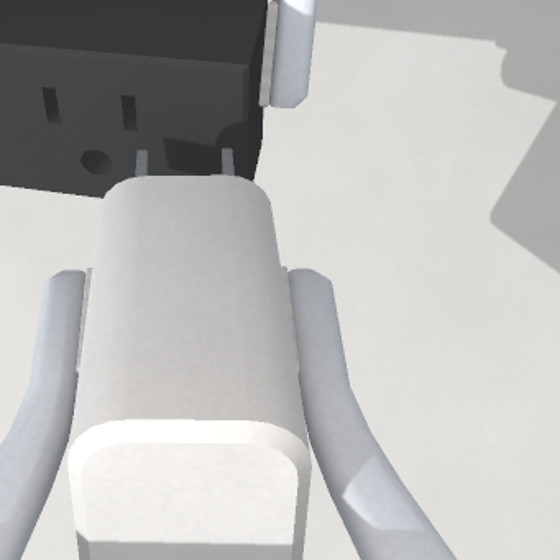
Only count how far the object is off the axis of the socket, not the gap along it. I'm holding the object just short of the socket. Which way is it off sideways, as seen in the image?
Right.
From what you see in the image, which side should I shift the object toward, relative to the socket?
The left
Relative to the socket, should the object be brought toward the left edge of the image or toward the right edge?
It should be brought toward the left edge.
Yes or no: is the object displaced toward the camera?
No
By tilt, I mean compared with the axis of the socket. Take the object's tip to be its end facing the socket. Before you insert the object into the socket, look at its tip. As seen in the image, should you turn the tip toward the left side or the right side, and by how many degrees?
The right side, 9 degrees
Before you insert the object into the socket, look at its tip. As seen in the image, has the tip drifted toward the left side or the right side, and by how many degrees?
The left side, 9 degrees
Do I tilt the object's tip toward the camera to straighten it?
Yes.
